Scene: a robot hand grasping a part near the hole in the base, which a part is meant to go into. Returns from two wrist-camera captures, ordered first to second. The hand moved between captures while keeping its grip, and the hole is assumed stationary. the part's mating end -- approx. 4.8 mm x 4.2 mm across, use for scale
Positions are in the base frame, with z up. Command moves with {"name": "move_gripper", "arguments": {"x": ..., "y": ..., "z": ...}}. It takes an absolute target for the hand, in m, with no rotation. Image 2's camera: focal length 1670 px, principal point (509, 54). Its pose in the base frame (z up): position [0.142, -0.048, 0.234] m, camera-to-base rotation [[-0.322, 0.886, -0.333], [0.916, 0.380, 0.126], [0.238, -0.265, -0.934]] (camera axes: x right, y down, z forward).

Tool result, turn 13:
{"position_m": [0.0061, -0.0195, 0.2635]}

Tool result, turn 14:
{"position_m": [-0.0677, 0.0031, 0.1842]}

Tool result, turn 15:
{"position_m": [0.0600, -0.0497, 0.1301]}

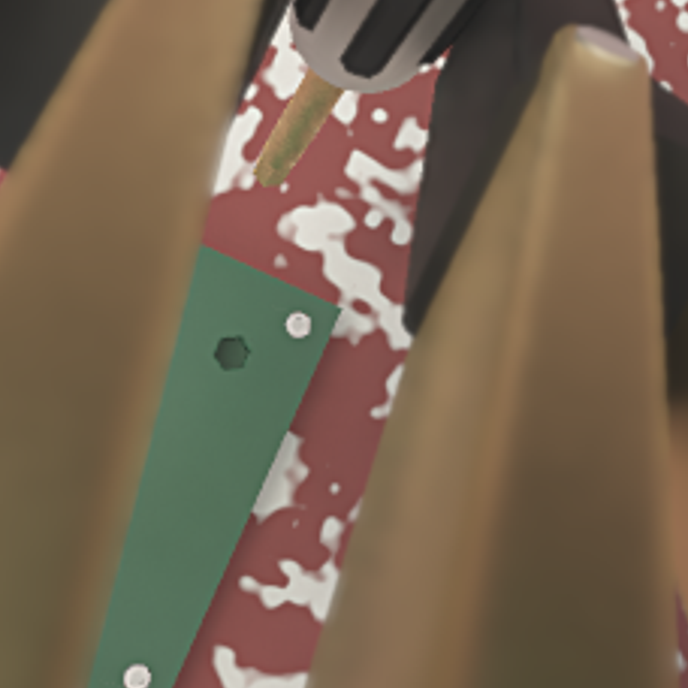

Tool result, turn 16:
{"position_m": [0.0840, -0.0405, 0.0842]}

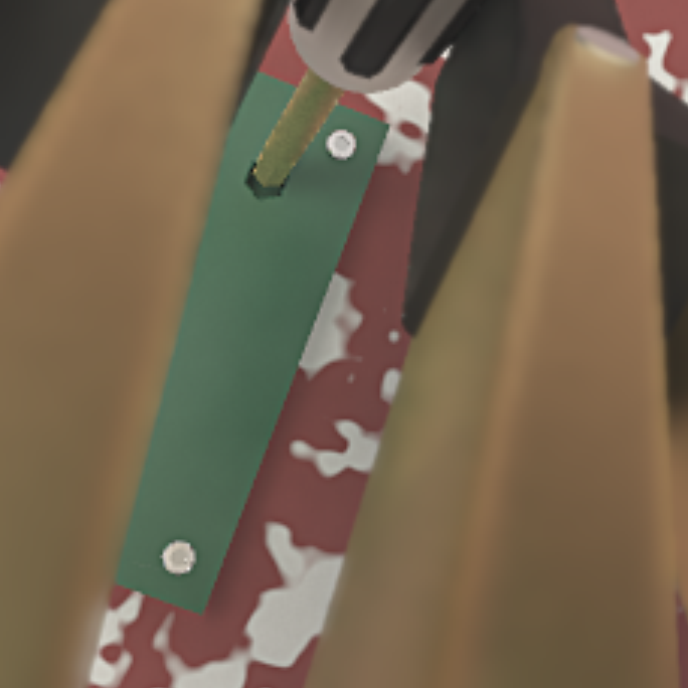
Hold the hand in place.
{"name": "move_gripper", "arguments": {"x": 0.0840, "y": -0.0405, "z": 0.0842}}

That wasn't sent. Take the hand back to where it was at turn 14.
{"name": "move_gripper", "arguments": {"x": -0.0677, "y": 0.0031, "z": 0.1842}}
